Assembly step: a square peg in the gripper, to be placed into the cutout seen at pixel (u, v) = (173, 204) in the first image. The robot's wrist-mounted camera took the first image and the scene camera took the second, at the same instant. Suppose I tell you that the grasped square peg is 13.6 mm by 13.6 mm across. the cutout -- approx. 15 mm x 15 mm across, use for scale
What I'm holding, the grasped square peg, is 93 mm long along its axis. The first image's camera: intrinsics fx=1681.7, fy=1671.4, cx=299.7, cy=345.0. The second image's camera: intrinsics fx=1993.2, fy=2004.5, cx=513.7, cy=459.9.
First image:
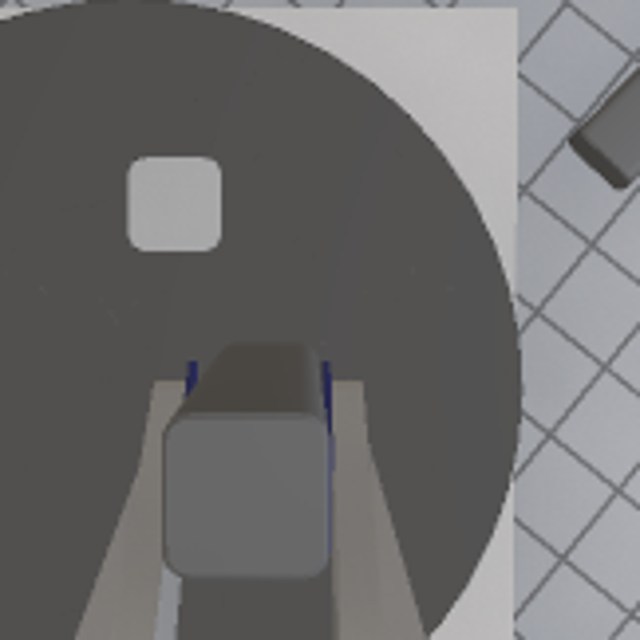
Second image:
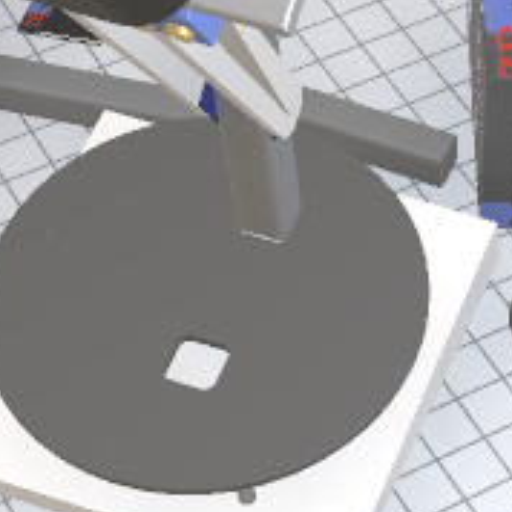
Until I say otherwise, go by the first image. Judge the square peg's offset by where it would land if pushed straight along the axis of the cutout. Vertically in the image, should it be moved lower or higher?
Higher
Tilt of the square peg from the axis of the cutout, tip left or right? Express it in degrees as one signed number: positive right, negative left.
0
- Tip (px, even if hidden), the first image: (267, 393)
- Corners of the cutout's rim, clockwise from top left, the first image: (126, 156), (220, 156), (221, 251), (126, 251)
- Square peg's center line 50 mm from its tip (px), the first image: (258, 436)
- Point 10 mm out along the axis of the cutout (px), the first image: (168, 202)
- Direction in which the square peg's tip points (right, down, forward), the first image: [0.00, -0.06, 1.00]
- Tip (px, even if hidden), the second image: (270, 216)
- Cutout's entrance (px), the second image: (269, 216)
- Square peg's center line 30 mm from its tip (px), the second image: (258, 143)
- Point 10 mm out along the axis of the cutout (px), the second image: (265, 195)
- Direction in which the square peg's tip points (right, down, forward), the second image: [-0.01, 0.49, 0.87]
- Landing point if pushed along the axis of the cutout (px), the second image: (284, 305)
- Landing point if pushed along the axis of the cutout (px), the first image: (272, 370)
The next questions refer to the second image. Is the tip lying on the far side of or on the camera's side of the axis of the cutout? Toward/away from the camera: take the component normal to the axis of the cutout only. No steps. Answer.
Camera's side
